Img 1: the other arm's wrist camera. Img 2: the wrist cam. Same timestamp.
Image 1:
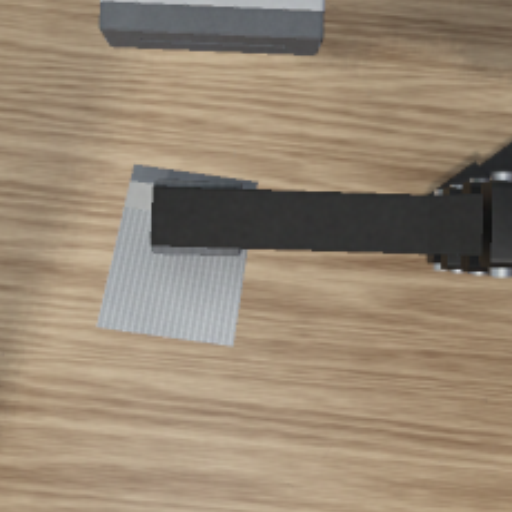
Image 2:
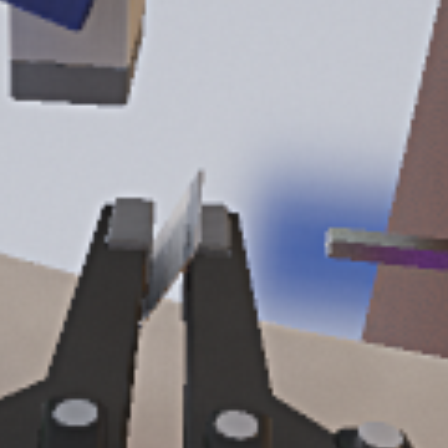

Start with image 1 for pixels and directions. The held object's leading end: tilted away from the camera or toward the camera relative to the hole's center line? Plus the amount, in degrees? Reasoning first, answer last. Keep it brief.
If it were straight, the held object would be seen about 85° from end-on
It's seen about 60° from end-on
Its back end leans 85 - 60 = 25° toward the camera, so its leading end points away from the camera
Answer: away, 25°
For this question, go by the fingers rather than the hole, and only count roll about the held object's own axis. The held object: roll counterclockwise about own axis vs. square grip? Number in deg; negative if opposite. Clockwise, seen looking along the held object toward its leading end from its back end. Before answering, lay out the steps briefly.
Across its leading end, its midline runs from [136, 165] to [255, 182]
Square in the fingers, that would run from [136, 164] to [255, 182]
So it's rolled about 2° counterclockwise
Answer: 2
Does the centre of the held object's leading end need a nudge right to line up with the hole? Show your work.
Leading end at [196, 173], hole at [212, 43]
Gap along the axis ≈ 22.7 mm
Pushed straight in, it lands at [200, 62]
Its miss has a component of 12.0 px left
Scale that way ≈ 5.16 px/mm
Offset = 12.0 / 5.16 = 2.3 mm
Answer: yes
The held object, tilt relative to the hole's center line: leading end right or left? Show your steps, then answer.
Leading end at [196, 173]
30 mm back along its center line: [170, 309]
If it were straight, that would be at [190, 322]
The difference has a component of 19.9 px left
At about 5.18 px/mm, that's 19.9 / 5.18 = 3.8 mm
Its back end leans asin(3.8 / 30) = 7° that way, so its leading end points right
Answer: right
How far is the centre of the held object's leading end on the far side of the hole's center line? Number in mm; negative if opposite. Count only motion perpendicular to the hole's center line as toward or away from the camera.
18.6
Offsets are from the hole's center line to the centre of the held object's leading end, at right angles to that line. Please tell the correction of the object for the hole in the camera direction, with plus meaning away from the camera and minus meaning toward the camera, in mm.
-18.6 mm
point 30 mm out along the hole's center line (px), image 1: [207, 205]
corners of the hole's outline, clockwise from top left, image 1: [141, 39], [283, 45], [283, 47], [142, 41]
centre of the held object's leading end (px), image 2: [199, 206]
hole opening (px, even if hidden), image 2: [85, 62]
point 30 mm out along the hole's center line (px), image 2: [81, 247]
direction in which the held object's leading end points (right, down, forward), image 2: [0.48, -0.71, -0.52]
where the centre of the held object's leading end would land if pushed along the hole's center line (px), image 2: [211, 65]
